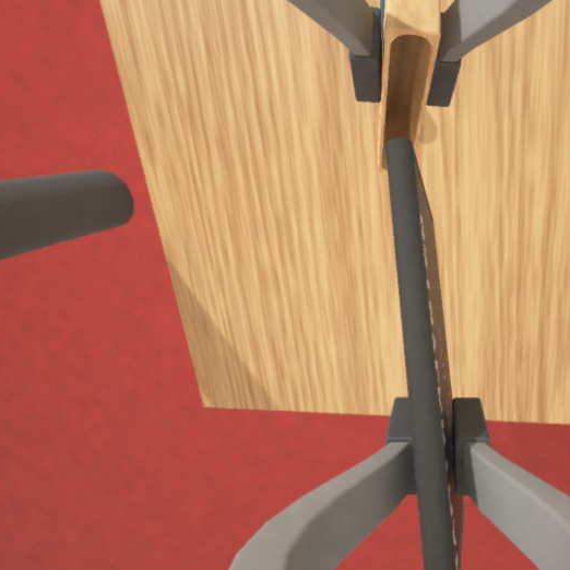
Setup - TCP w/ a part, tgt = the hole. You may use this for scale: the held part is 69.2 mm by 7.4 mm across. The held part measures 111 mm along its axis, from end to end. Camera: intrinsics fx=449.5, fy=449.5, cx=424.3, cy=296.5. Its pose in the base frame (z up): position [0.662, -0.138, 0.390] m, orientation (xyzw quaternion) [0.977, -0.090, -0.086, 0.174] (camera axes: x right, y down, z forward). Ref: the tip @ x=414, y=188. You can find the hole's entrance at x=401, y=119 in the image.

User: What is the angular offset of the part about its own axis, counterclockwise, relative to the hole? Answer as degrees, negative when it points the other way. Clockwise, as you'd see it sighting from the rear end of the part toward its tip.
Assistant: 14
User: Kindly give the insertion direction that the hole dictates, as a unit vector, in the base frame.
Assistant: [0.10, 0.83, -0.55]
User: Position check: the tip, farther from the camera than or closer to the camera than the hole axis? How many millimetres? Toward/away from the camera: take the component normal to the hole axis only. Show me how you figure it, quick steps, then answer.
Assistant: Tip at x=414, y=188, hole at x=401, y=119
Gap along the axis ≈ 23.5 mm
Pushed straight in, it lands at x=414, y=126
Its miss has a component of 6.0 px farther from the camera
Scale that way ≈ 1.74 px/mm
Offset = 6.0 / 1.74 = 3.4 mm
Answer: 3.4 mm farther
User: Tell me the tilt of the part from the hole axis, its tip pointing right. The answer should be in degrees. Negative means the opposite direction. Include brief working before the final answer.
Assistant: Tip at x=414, y=188
50 mm back along its center line: x=429, y=337
If it were straight, that would be at x=412, y=337
The difference has a component of 17.1 px right
At about 3.19 px/mm, that's 17.1 / 3.19 = 5.4 mm
Its rear end leans asin(5.4 / 50) = 6° that way, so its tip points left
Answer: -6
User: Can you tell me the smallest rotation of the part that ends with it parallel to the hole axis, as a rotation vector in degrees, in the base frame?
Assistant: [-4, -2, -5]
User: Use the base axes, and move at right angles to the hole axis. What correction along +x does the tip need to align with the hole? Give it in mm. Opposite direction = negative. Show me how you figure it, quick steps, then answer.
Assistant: Move right ≈ -4.4 mm, along [0.96, -0.23, -0.17]
Move farther from the camera ≈ -3.4 mm, along [-0.27, -0.51, -0.82]
x: -4.4 × 0.96 + -3.4 × -0.27 = -3.3 mm
Answer: -3.3
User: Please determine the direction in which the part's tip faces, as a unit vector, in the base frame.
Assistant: [0.01, 0.87, -0.49]
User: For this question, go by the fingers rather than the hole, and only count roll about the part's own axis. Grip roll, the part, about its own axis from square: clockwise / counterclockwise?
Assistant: counterclockwise
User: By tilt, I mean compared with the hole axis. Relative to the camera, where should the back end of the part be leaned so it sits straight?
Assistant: Toward the camera
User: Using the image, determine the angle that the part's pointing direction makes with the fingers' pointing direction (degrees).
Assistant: 70
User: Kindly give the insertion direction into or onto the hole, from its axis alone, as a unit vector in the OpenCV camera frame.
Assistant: [0.01, -0.98, 0.22]
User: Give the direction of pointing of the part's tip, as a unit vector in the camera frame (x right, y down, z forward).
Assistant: [-0.10, -0.98, 0.16]
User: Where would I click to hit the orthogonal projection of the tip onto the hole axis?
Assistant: x=400, y=183
